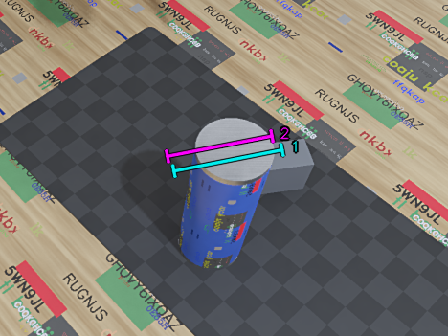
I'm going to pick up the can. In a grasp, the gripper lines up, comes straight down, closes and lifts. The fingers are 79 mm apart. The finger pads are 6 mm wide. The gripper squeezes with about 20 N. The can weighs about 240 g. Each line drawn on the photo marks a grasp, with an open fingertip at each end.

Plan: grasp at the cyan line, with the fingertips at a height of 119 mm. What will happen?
It's held firmly, and lifts cleanly.
